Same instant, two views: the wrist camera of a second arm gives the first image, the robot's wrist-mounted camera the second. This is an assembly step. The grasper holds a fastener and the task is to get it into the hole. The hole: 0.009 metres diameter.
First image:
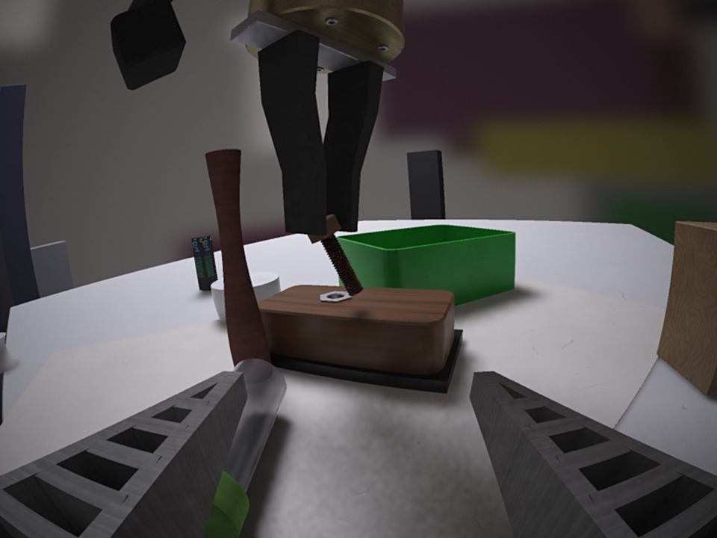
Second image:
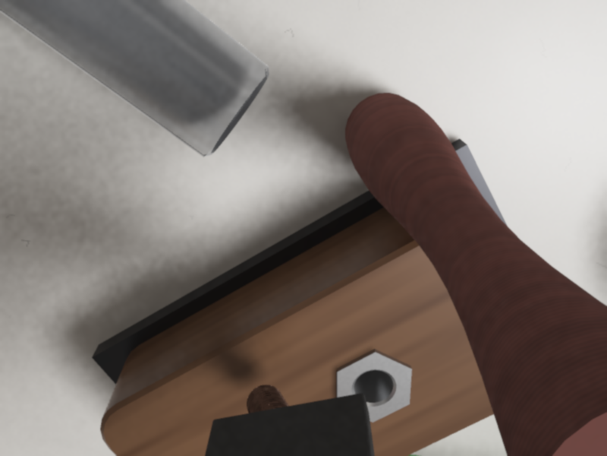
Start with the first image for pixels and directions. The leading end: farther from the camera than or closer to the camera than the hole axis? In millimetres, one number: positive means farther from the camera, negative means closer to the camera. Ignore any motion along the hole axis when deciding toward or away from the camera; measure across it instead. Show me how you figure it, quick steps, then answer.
The first image: leading end at x=356, y=292, hole at x=335, y=295
The second image: leading end at x=264, y=402, hole at x=374, y=388
Let g be the gap along the axis, d the offset away from the first image's camera, and s the offset to the right in the first image
s ≈ 10.7 mm
In the first image it looks 0.9 mm out along the axis: 0.96 g + 0.29 d - 0.01 s = 0.9
In the second image it looks -23.1 mm across the axis (right is positive): 0.69 d - 0.72 s = -23.1
Solving: g = 7.8 mm, d = -22.3 mm
So: -22.3
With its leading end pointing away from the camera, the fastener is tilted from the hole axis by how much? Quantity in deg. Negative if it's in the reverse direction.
1
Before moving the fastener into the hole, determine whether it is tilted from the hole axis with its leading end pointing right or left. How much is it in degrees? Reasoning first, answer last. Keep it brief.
Leading end at x=356, y=292
20 mm back along its center line: x=336, y=255
If it were straight, that would be at x=353, y=250
The difference has a component of 16.7 px left
At about 2.17 px/mm, that's 16.7 / 2.17 = 7.7 mm
Its back end leans asin(7.7 / 20) = 23° that way, so its leading end points right
So: Right, 23°
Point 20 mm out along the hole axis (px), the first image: x=332, y=259
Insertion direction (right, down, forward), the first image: [0.08, 0.97, 0.21]
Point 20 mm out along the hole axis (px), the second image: x=389, y=452
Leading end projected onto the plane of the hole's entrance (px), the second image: x=265, y=380
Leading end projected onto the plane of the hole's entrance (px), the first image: x=357, y=307
